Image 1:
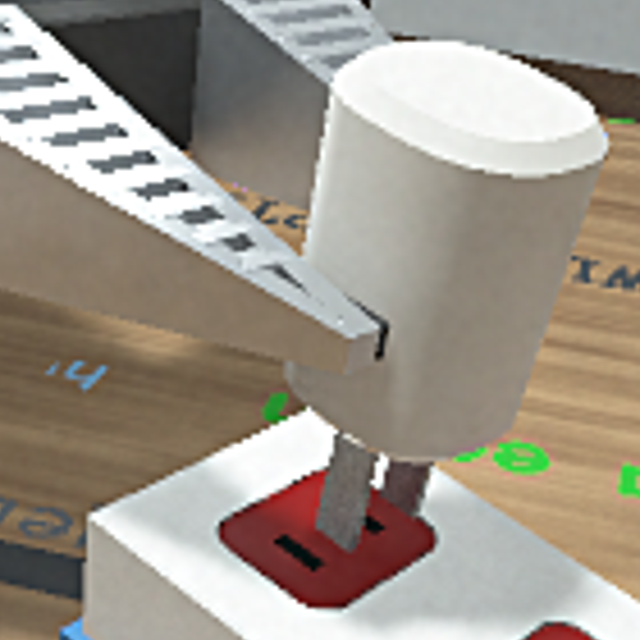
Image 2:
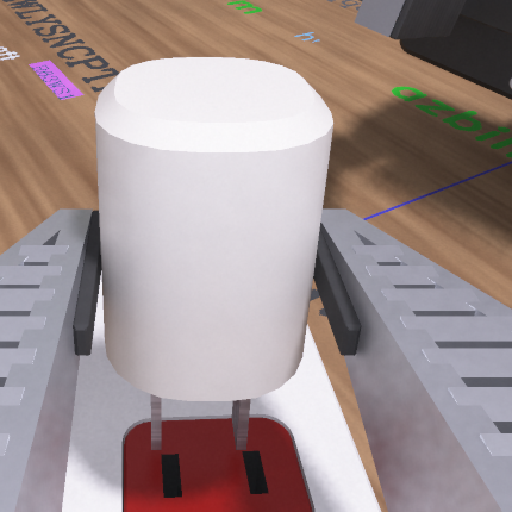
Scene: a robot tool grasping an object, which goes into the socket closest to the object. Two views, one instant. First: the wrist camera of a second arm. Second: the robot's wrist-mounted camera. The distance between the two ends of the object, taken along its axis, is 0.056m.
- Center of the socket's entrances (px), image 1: (330, 534)
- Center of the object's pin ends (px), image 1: (367, 522)
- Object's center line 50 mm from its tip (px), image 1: (462, 150)
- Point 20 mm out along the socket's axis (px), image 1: (359, 410)
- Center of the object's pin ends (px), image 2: (197, 434)
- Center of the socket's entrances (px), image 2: (213, 473)
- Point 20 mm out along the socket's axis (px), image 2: (219, 372)
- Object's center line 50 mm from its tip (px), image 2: (209, 135)
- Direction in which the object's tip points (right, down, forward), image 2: [0.00, 0.90, 0.44]
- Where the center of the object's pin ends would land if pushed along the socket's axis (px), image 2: (196, 452)
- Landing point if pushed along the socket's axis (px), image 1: (361, 543)
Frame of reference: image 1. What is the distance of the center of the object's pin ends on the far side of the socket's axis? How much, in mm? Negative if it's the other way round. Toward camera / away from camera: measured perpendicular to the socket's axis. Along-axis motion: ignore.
-0.3
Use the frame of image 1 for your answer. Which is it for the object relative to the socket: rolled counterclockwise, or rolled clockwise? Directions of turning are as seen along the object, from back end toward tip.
Clockwise
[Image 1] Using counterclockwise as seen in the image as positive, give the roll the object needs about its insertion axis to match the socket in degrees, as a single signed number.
3
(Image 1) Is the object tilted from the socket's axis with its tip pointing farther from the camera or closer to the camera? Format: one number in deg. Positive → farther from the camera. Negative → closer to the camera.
0
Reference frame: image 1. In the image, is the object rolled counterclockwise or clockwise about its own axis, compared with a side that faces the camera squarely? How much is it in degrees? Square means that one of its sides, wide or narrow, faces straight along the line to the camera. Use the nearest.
Clockwise, 34°
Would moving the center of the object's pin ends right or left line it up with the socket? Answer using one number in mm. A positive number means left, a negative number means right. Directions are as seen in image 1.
4.5
